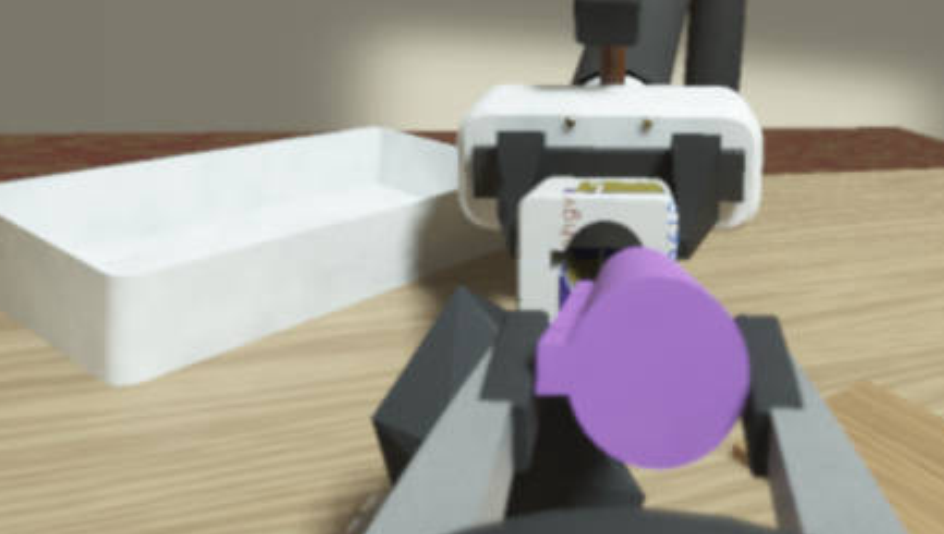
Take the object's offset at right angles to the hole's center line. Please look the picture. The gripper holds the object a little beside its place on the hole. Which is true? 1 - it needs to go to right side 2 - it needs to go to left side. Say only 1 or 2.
2

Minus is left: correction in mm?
-10.9 mm

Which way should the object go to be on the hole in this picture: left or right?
left

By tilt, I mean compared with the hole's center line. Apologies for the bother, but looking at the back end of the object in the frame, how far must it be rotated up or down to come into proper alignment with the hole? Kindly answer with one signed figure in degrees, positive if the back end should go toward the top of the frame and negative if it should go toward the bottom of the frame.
-8°

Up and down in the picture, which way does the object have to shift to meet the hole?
Up

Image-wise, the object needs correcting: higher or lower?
Higher
